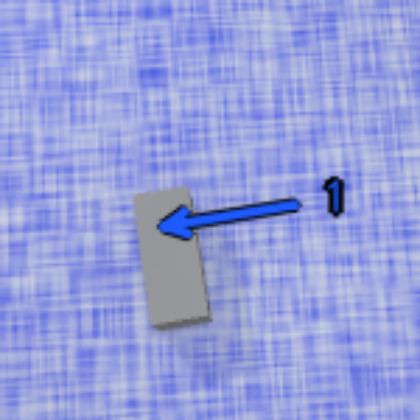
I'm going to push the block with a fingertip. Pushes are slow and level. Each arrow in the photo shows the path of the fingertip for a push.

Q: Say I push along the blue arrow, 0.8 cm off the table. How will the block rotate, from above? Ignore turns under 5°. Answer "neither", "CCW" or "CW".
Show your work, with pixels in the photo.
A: The push goes from [295, 204] to [164, 226].
In the photo, it goes mostly left.
The center of mass is at [173, 259].
The push's line passes above the center of mass.
Pushing left, above the center of mass, turns it counterclockwise.
Answer: CCW
